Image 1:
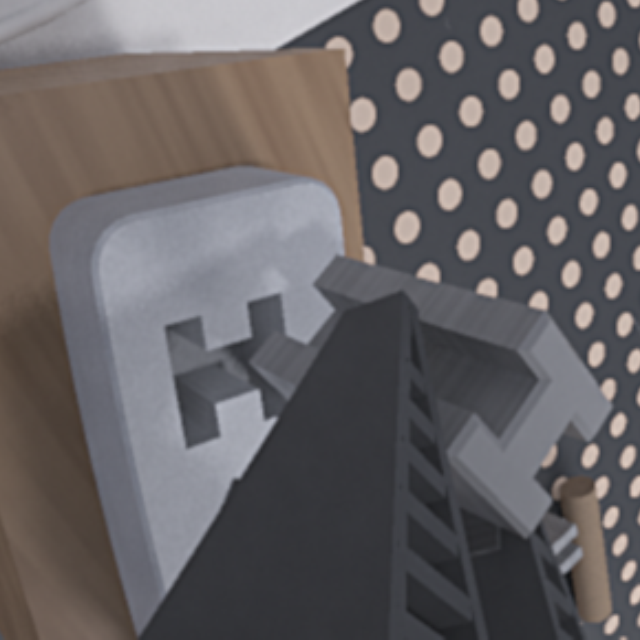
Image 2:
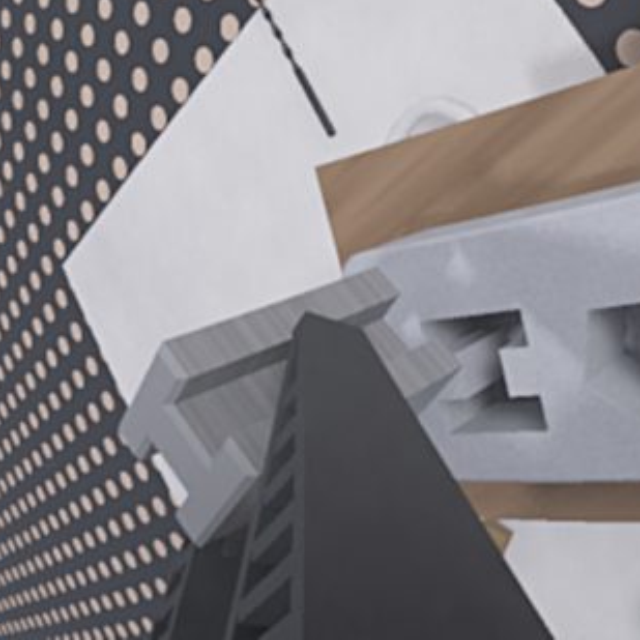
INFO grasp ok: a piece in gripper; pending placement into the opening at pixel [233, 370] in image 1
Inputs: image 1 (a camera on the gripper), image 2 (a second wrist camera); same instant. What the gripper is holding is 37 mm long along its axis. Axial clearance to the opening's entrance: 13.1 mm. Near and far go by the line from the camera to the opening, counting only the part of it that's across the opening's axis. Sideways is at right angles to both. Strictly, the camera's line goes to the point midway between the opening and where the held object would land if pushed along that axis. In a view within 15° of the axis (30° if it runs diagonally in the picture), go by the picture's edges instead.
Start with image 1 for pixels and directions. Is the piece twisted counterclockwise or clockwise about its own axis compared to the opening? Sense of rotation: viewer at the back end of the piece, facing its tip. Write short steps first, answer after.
Across its tip, its midline runs from (291, 396) to (367, 301)
Matched to the opening, that would run from (276, 366) to (379, 330)
So it's rolled about 35° counterclockwise
Answer: Counterclockwise
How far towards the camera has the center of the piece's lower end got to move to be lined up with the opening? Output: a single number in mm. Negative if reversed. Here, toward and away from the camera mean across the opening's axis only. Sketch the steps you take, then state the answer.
Image 1: tip at (329, 348), opening at (233, 370)
Image 2: tip at (390, 354), opening at (482, 375)
Let g be the gap along the axis, d the offset away from image 1's camera, and s the offset downward in image 1
s ≈ -8.5 mm
In image 1 it looks 9.6 mm out along the axis: 0.56 g + 0.83 d + 0.05 s = 9.6
In image 2 it looks 9.3 mm out along the axis: 0.63 g - 0.67 d - 0.38 s = 9.3
Solving: g = 13.1 mm, d = 3.2 mm
Answer: 3.2
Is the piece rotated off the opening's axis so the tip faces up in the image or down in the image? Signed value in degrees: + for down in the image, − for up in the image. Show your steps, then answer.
Tip at (329, 348)
30 mm back along its center line: (492, 413)
If it were straight, that would be at (492, 413)
The difference has a component of 0.5 px up in the image
At about 9.29 px/mm, that's 0.5 / 9.29 = 0.1 mm
Its back end leans asin(0.1 / 30) = 0° that way
Answer: 0
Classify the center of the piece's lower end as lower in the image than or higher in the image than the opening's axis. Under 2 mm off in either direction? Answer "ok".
Higher
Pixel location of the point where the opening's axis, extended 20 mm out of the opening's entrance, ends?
(314, 414)
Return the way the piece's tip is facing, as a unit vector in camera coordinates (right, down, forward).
[-0.66, -0.04, 0.75]
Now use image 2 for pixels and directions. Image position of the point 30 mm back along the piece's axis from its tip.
(224, 431)
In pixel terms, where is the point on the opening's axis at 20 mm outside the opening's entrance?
(397, 425)
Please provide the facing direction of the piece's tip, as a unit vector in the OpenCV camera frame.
[0.71, -0.13, 0.69]
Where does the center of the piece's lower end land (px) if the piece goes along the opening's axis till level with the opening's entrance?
(445, 327)
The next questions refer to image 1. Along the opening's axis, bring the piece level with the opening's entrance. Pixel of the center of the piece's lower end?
(277, 325)
